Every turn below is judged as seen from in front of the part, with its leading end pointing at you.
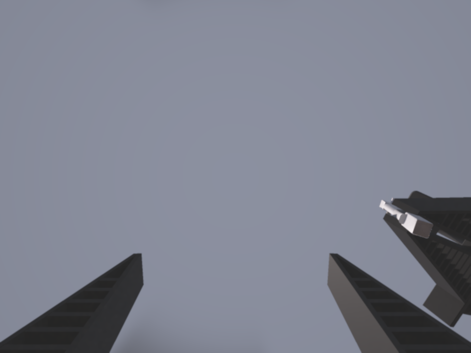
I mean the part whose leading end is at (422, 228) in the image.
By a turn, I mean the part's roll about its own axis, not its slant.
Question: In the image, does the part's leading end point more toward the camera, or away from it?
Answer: Toward

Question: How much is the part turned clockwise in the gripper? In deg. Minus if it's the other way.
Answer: -10.4
